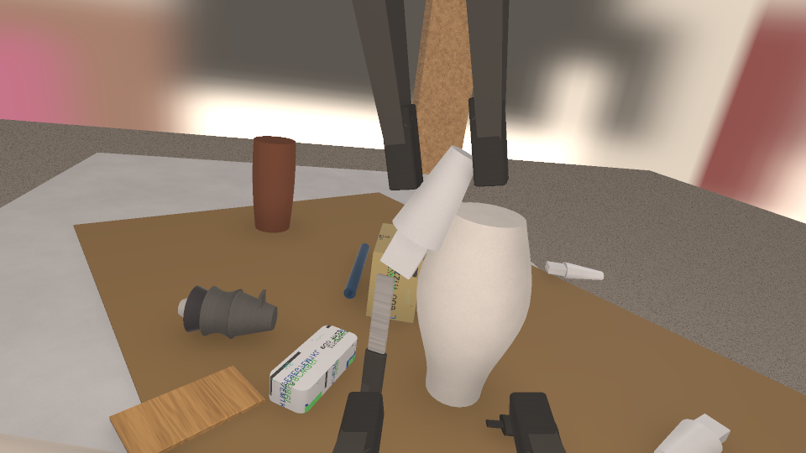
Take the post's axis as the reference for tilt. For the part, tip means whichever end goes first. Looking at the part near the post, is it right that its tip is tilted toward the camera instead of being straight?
No
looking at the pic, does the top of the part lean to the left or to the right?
right
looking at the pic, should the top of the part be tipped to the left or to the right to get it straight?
left
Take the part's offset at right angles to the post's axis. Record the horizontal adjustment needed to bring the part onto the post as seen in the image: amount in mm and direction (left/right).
3.9 mm left
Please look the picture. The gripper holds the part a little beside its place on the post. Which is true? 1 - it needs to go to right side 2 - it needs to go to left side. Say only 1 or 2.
2
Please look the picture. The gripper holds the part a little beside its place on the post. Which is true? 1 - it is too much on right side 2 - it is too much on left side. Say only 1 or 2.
1
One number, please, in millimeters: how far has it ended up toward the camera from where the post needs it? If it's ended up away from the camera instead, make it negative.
+7.0 mm
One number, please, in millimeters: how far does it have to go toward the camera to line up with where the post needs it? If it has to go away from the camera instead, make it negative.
-7.0 mm
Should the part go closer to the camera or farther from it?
Farther
